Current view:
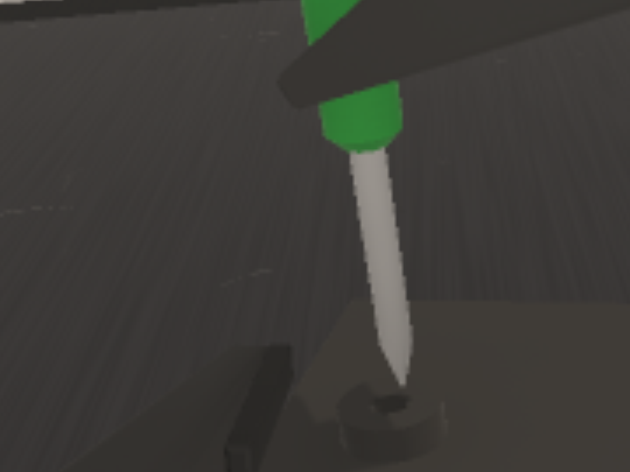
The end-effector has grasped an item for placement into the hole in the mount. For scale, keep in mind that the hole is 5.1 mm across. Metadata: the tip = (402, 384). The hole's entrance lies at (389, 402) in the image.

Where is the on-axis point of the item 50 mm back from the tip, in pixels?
(347, 18)
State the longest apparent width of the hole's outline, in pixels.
37 px
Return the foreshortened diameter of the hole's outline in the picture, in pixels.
19 px
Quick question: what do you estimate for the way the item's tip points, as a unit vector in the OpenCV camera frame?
[0.07, 0.83, 0.55]
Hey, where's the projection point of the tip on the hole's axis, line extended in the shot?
(388, 395)
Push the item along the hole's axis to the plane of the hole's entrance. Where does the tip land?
(403, 391)
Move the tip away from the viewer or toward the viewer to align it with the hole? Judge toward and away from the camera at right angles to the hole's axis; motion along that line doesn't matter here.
toward
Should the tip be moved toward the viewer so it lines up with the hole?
yes
